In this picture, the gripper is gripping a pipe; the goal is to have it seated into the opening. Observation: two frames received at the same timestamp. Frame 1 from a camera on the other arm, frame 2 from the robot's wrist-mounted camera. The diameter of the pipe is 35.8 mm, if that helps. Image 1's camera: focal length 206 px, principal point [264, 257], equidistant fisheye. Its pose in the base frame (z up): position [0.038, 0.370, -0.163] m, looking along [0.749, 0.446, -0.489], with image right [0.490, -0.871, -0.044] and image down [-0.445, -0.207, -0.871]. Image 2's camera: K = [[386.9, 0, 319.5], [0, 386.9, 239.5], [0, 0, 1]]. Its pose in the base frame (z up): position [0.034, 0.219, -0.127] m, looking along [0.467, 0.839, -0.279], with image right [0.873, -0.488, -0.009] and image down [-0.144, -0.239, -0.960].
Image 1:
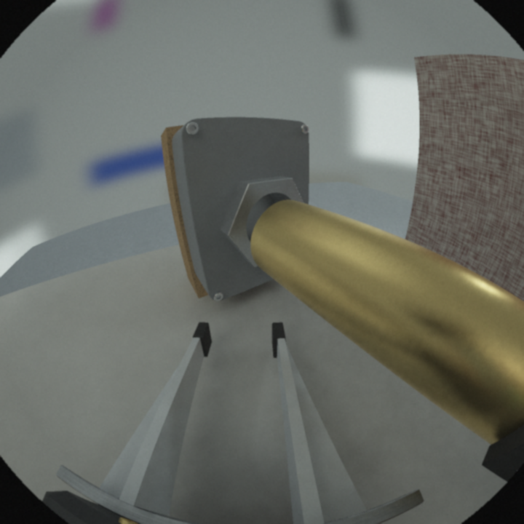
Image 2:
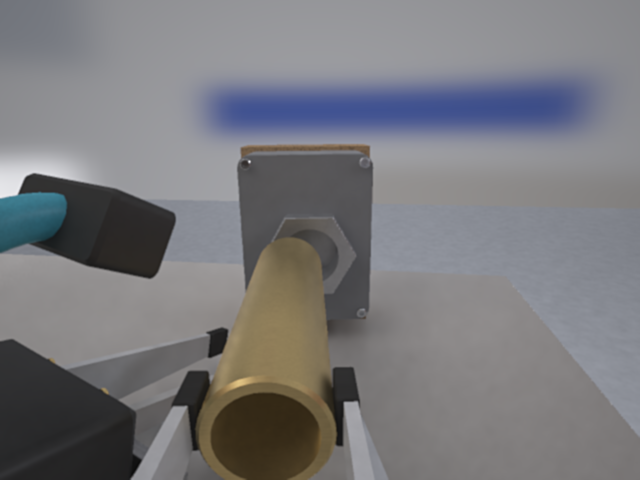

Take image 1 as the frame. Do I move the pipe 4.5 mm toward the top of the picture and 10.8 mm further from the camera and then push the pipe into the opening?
Yes. It's already straight, so go ahead.
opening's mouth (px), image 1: [273, 223]
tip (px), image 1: [284, 237]
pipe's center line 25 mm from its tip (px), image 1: [324, 259]
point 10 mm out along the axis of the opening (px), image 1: [284, 227]
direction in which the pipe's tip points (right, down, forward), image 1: [-0.54, -0.39, 0.74]
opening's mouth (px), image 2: [309, 257]
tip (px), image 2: [289, 268]
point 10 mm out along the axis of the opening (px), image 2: [310, 262]
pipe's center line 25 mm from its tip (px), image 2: [287, 285]
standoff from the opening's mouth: 25.1 mm
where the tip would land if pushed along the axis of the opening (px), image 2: [291, 254]
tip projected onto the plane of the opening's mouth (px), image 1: [256, 223]
